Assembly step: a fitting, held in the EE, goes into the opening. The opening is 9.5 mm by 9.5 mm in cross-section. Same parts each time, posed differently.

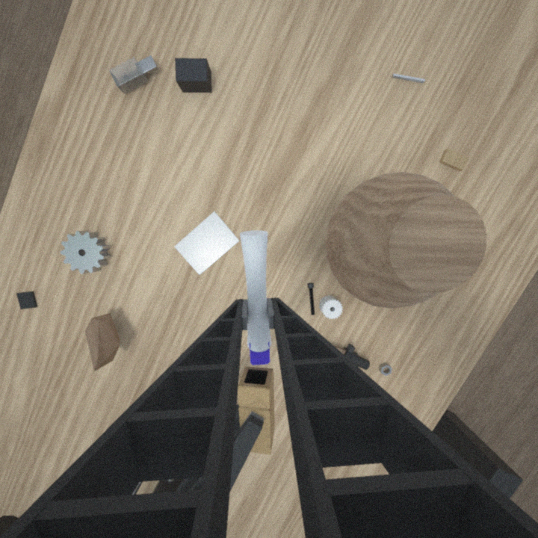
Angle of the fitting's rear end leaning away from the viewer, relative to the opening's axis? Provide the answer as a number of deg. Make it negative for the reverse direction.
-3

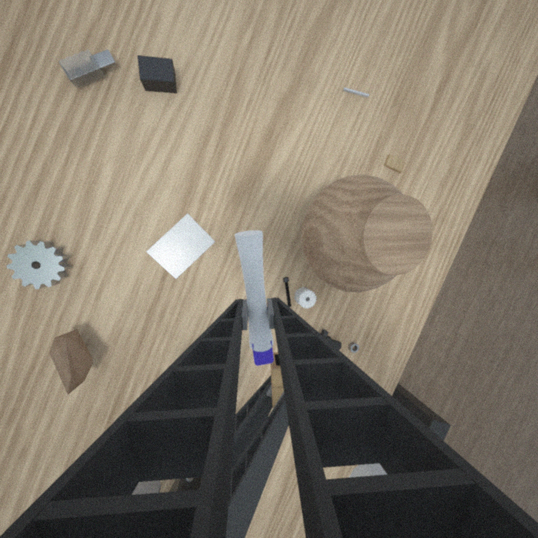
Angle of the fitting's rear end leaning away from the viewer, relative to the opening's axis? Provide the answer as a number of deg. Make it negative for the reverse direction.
-2

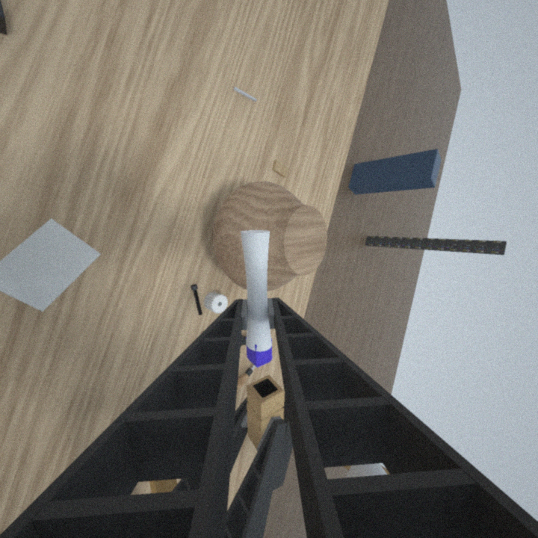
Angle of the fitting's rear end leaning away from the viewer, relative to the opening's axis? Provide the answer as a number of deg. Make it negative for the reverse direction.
+4

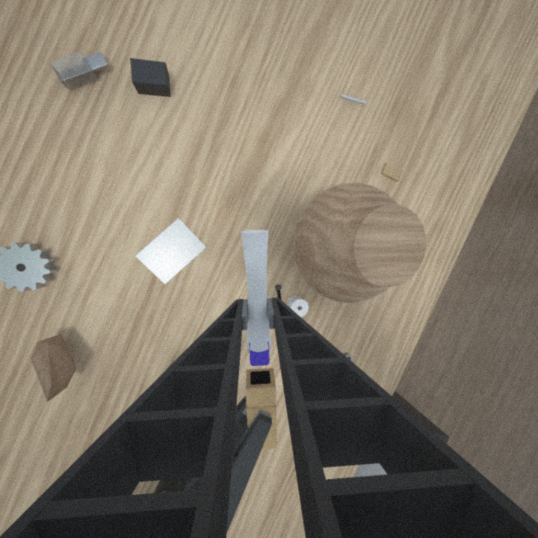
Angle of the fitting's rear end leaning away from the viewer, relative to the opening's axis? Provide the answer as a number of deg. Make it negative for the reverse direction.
0
